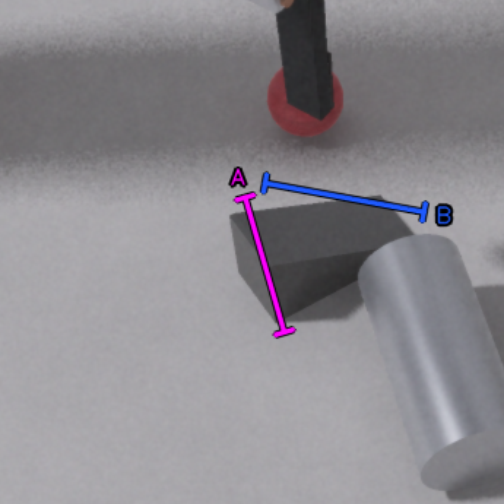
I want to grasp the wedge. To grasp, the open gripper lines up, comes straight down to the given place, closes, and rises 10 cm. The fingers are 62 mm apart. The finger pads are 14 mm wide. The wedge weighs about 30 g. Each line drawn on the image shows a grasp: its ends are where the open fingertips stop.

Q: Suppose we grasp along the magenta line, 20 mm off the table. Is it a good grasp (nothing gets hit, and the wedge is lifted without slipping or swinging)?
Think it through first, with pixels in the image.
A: Open fingertips: [245, 197] and [284, 332]
Way in: clear.
The fingers overlap it by 14 mm from their tips.
Width at the pads: 30 mm
Once gripped, the pads press on it about 10° from head-on.
Weight: about 30 g
Center of mass: [308, 251], 19 mm horizontally from the middle of where it's gripped
The pads can hold that.
Answer: Yes
